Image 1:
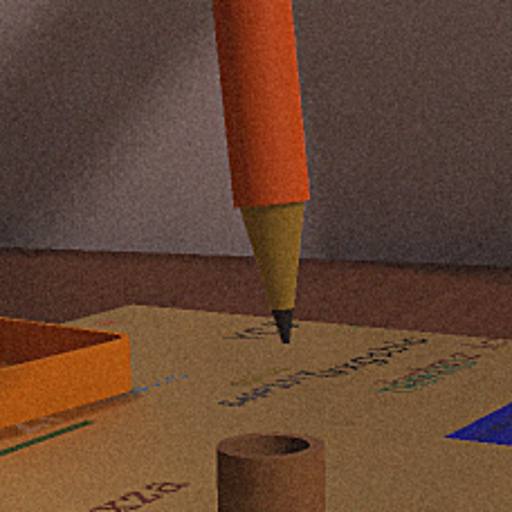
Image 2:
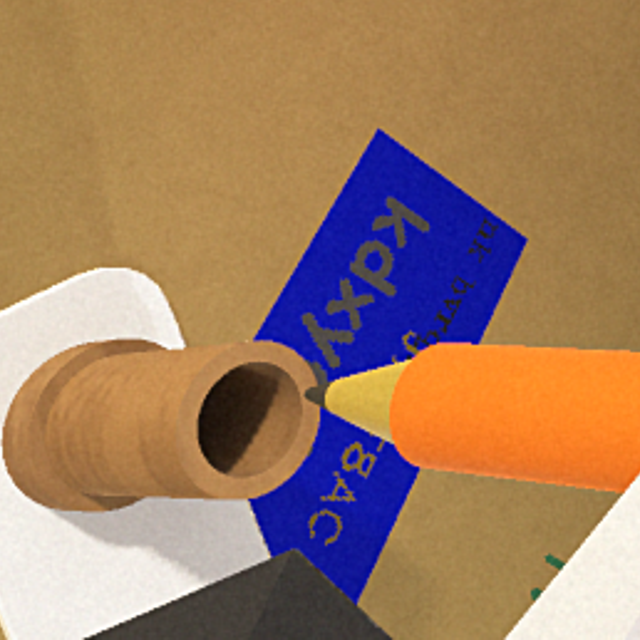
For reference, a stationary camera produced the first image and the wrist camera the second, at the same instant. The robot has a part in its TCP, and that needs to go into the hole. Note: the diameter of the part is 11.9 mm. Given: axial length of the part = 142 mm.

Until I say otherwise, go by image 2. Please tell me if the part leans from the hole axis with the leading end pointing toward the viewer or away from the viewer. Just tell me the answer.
toward

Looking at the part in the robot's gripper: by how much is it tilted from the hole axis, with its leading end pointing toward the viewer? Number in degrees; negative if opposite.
5.3
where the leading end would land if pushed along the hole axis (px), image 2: [230, 397]
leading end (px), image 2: [308, 393]
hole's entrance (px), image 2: [251, 418]
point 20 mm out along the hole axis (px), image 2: [344, 415]
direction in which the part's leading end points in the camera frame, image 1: [0.10, 0.96, 0.26]
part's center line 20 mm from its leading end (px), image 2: [428, 403]
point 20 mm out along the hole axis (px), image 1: [268, 322]
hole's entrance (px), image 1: [270, 445]

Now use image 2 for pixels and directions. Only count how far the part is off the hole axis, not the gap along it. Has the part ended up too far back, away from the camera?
No
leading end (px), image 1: [285, 343]
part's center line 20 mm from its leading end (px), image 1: [272, 213]
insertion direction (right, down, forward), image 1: [0.01, 0.94, 0.34]
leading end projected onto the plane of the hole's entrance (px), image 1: [287, 449]

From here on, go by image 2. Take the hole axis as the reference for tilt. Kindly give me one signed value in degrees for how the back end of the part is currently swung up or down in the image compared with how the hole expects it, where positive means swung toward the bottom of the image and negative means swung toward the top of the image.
+4.4°

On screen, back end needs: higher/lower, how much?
Higher, 4.4°

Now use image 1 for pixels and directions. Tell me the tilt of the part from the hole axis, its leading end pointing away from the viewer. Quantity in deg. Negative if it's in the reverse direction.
-4.7

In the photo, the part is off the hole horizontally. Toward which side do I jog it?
The left side

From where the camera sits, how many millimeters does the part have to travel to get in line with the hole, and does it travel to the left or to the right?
3 mm, to the left
